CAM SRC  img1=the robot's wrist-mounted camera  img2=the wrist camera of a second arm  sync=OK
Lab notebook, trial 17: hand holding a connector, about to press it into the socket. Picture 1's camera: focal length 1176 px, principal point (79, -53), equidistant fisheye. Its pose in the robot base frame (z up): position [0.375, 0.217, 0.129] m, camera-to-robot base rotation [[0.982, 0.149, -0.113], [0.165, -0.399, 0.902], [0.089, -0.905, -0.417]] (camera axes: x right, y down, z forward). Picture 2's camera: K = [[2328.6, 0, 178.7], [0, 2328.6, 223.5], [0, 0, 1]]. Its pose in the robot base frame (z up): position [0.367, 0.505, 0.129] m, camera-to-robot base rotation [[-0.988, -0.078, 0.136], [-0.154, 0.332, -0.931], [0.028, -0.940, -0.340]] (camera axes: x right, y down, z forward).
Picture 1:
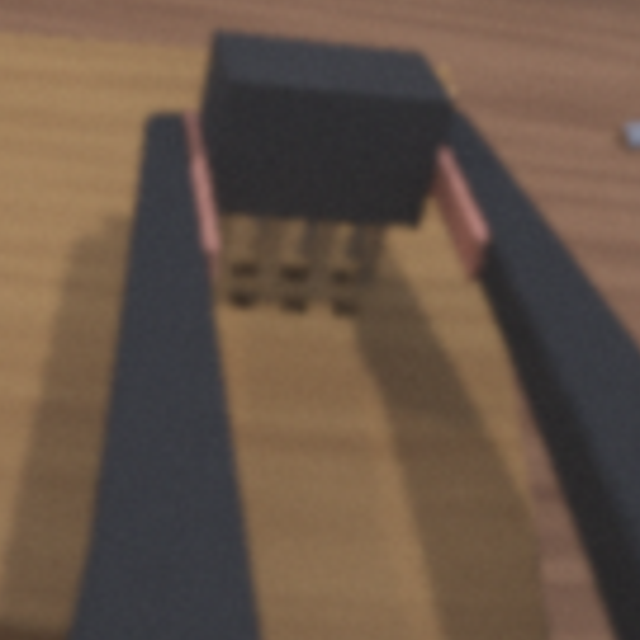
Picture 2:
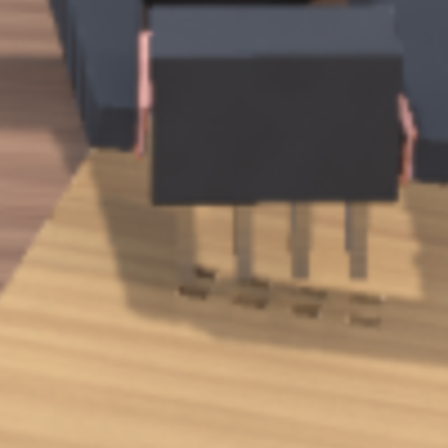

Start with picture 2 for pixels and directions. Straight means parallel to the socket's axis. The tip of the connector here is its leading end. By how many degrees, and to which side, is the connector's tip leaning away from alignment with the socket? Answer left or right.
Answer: 6 degrees, right
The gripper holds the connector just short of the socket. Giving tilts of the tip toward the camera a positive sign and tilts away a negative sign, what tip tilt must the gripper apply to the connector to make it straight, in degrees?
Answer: +6°
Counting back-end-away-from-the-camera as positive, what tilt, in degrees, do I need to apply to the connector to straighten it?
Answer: 6 degrees
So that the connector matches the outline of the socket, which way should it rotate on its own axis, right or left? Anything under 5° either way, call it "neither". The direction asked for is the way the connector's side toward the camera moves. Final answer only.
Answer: left
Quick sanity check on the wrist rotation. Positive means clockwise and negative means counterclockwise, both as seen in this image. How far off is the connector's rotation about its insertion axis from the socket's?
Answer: -10°
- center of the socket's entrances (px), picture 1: (268, 286)
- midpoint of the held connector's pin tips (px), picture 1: (284, 266)
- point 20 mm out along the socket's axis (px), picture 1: (287, 121)
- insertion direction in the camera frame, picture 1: [0.00, 0.91, 0.41]
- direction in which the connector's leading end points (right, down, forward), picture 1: [-0.13, 0.94, 0.31]
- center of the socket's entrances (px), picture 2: (281, 294)
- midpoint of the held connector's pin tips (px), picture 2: (271, 263)
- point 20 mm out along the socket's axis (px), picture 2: (310, 84)
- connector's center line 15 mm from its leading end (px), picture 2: (272, 110)
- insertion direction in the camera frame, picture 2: [-0.11, 0.93, 0.35]
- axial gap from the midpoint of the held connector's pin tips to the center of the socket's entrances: 2.9 mm
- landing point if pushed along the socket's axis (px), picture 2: (266, 292)
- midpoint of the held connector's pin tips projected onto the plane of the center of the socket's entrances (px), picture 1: (281, 287)
